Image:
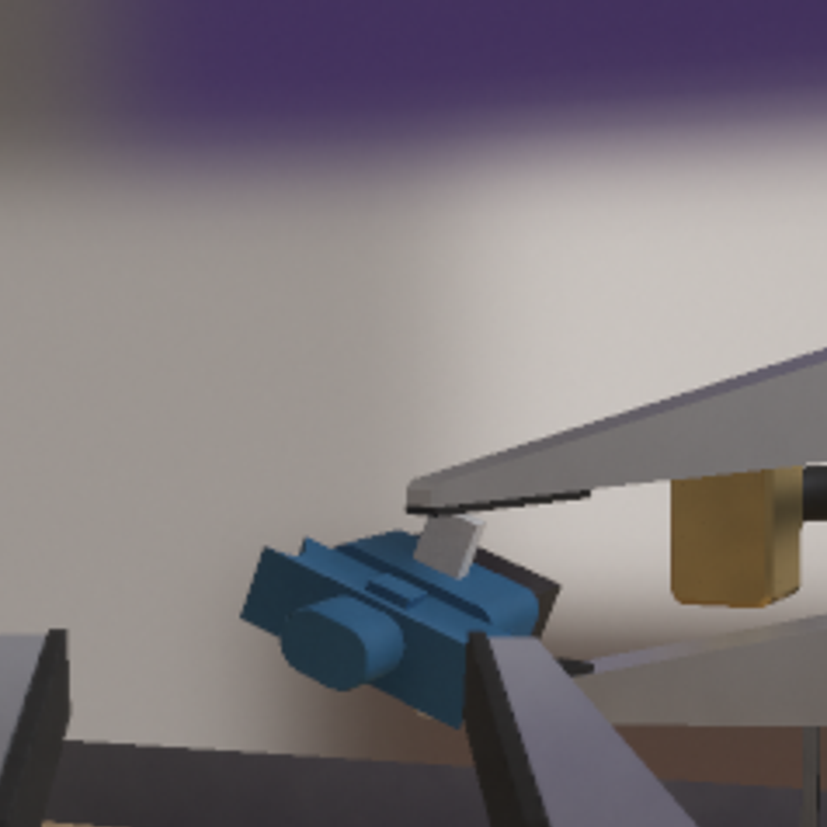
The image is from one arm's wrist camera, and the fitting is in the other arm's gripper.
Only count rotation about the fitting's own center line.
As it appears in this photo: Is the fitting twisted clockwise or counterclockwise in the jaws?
Clockwise
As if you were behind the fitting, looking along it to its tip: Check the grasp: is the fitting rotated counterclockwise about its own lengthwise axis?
Yes
